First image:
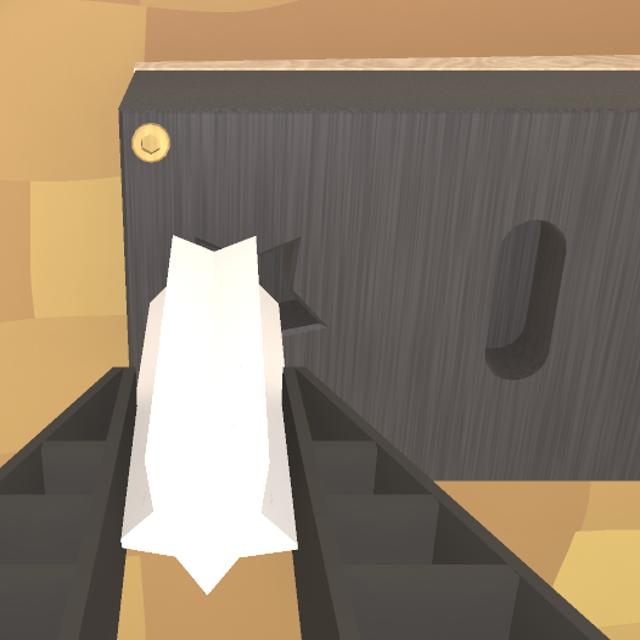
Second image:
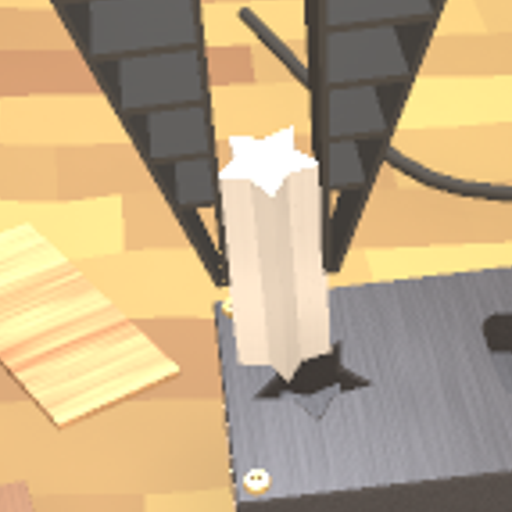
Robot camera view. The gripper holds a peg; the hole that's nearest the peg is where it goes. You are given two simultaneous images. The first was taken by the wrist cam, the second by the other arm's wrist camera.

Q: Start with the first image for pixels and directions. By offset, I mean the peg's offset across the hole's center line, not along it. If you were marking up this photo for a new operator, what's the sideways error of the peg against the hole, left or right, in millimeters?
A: Left, 5.6 mm
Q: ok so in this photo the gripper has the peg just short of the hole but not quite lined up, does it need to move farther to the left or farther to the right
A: farther to the right
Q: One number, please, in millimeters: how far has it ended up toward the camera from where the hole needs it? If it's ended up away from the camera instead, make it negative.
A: +6.5 mm
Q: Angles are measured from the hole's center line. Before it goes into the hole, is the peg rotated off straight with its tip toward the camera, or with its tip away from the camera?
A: It's rotated with its tip toward the camera.
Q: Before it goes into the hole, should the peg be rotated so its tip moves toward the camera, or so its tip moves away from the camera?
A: It should be rotated so its tip moves away from the camera.
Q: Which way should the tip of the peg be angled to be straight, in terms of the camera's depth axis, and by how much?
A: Away from the camera, 6°
